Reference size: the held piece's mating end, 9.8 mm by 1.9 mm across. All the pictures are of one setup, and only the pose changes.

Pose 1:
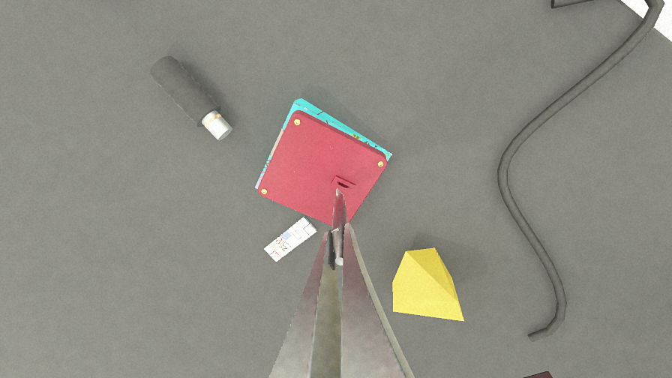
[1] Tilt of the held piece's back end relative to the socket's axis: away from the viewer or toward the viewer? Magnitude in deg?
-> 2 degrees away

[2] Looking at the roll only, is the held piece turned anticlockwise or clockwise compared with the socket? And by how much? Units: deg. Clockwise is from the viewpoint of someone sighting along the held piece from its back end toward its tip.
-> 28 degrees clockwise

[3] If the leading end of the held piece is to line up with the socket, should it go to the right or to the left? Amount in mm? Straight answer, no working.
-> 2.7 mm right

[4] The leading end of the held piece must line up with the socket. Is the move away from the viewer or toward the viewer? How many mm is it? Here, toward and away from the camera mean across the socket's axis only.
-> 2.5 mm toward

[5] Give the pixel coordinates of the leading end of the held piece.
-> (339, 192)

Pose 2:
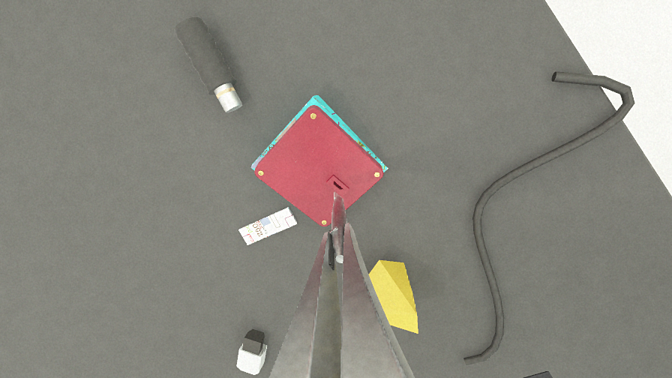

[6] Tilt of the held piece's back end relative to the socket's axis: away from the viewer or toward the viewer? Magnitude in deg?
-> 0 degrees

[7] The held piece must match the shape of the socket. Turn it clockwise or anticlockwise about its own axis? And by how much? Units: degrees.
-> 0 degrees

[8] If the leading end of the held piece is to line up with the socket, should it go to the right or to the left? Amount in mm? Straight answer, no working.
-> 0.1 mm left

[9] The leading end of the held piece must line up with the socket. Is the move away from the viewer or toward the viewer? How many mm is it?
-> 0.0 mm

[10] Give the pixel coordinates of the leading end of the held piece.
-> (338, 195)

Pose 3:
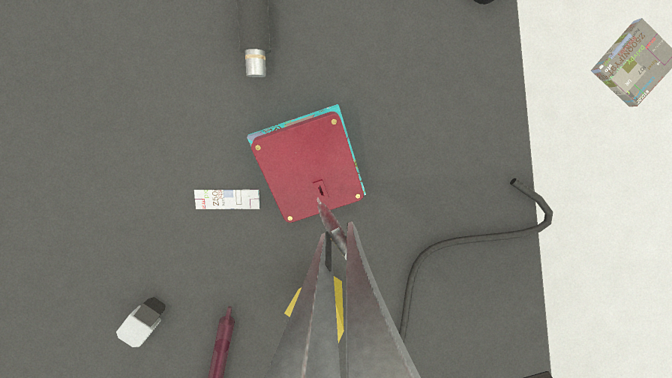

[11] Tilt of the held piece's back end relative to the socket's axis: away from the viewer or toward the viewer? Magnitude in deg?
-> 2 degrees toward

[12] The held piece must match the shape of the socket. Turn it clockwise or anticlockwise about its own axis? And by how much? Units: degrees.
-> 4 degrees clockwise

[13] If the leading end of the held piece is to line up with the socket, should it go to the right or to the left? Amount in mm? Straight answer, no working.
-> 2.4 mm right

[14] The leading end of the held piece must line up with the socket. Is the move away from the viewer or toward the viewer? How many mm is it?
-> 3.4 mm away

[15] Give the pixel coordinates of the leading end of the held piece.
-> (319, 202)

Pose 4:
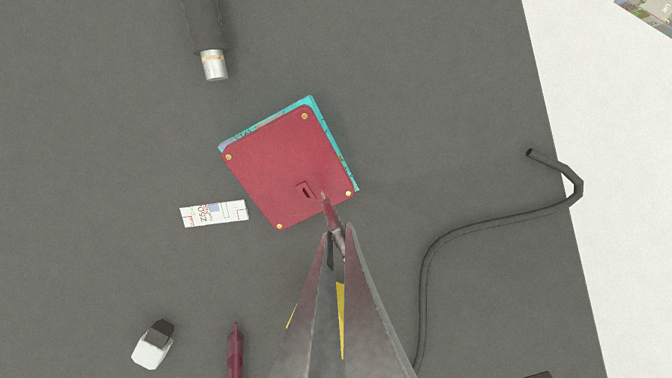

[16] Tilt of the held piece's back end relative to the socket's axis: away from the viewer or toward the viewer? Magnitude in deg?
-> 1 degree away

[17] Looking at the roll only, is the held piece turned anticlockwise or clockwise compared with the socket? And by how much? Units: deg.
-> 0 degrees

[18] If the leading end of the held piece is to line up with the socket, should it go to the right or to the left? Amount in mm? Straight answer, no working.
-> 13.4 mm left

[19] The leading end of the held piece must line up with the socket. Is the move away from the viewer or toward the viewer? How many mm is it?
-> 0.4 mm toward

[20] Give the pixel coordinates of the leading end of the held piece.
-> (324, 196)

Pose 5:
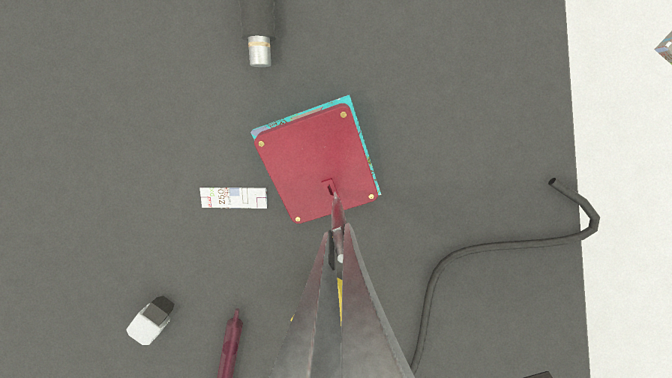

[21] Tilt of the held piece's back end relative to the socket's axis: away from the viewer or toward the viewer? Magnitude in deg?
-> 1 degree toward

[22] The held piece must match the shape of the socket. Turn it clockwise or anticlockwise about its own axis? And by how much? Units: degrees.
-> 2 degrees clockwise

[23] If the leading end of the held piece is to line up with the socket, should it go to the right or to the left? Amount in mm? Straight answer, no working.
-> 4.5 mm left

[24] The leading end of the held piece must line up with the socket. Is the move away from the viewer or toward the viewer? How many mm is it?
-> 2.7 mm toward

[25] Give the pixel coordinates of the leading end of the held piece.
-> (336, 196)

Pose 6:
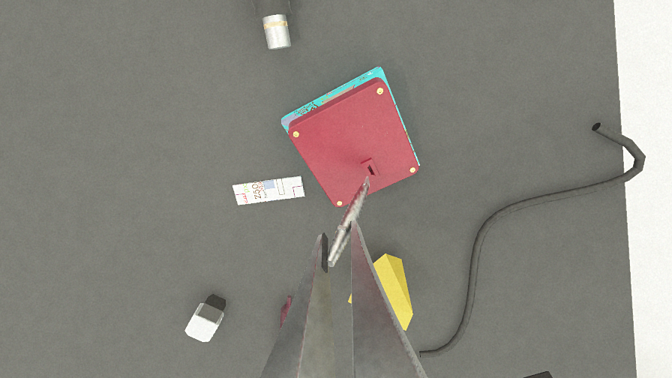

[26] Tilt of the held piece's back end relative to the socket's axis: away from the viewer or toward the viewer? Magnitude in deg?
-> 1 degree away

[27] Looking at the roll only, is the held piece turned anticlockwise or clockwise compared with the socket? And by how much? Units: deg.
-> 18 degrees clockwise

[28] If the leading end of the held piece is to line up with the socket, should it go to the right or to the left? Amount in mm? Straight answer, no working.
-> 4.2 mm right

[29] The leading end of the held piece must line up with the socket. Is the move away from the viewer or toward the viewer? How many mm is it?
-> 0.5 mm toward

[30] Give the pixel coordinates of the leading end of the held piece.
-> (368, 180)

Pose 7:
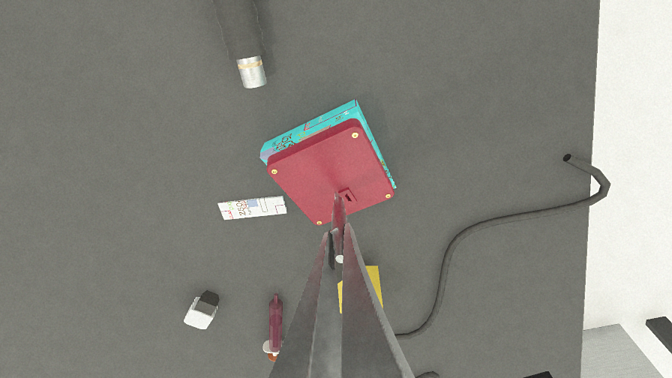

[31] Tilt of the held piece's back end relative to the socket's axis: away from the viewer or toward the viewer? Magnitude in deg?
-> 19 degrees toward

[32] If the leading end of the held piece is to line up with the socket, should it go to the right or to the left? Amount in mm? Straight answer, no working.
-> 6.9 mm right

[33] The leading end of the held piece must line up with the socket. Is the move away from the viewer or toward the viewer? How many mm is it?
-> 7.4 mm away

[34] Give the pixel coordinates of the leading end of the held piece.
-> (338, 195)

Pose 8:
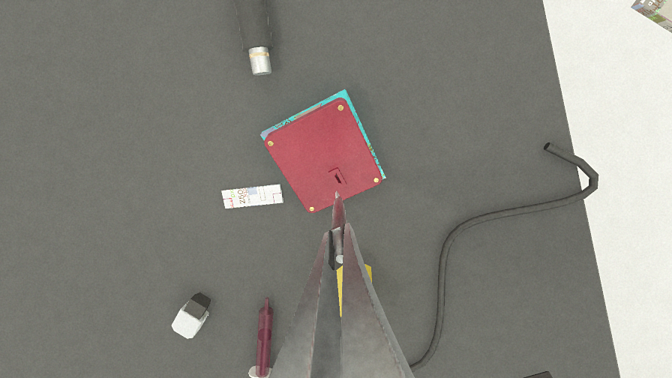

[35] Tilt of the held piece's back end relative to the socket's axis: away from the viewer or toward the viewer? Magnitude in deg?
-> 0 degrees

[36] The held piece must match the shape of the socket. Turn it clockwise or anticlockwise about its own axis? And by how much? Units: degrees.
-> 0 degrees

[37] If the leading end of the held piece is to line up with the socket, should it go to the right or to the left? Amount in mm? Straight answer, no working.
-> 0.0 mm

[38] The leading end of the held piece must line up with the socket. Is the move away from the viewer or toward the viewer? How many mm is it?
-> 0.0 mm

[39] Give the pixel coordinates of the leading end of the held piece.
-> (338, 195)
